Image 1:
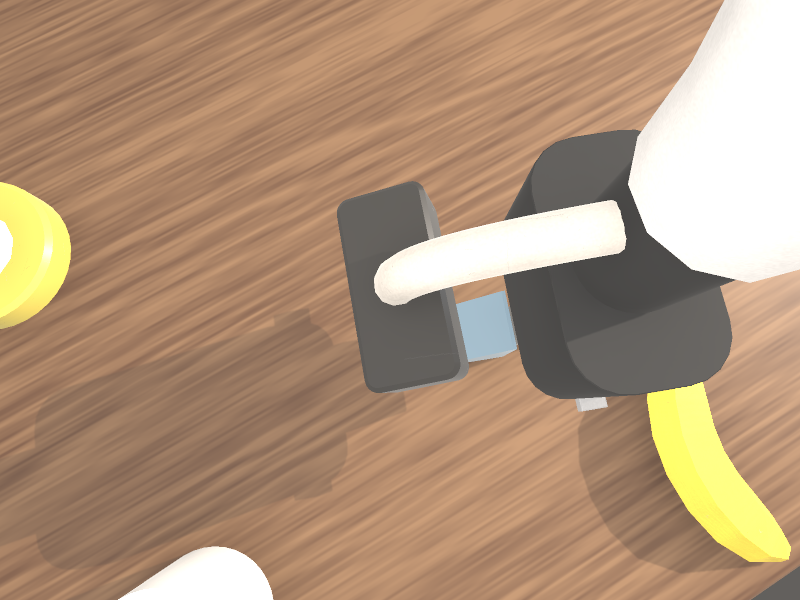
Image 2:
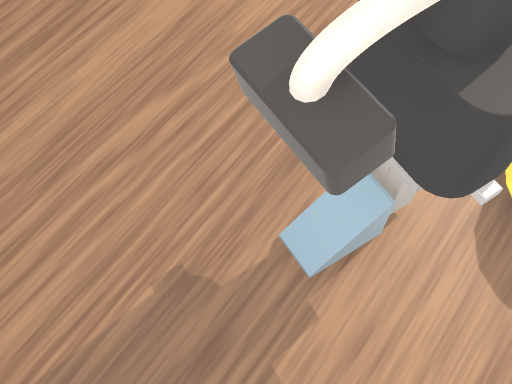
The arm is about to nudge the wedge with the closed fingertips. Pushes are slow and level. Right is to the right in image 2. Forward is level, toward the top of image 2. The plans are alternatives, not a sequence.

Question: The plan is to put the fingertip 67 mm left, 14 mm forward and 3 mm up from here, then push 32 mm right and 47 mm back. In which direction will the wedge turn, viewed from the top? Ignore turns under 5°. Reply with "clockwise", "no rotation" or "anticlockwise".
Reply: anticlockwise

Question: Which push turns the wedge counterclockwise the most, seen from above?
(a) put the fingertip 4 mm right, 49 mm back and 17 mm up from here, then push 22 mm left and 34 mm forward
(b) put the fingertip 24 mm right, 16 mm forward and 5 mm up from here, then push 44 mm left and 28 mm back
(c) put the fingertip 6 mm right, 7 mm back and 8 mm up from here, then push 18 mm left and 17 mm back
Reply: (a)

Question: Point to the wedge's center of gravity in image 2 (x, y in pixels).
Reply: (343, 218)

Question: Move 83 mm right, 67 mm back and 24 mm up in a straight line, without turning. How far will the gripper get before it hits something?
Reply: All the way

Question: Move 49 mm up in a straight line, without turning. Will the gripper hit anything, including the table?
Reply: No

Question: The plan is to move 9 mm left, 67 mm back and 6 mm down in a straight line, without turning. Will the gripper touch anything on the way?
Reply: Yes.

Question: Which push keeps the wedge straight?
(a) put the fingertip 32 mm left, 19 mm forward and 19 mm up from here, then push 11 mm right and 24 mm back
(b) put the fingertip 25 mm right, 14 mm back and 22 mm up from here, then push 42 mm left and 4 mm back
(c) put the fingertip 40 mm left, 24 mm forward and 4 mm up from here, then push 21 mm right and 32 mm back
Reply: (b)
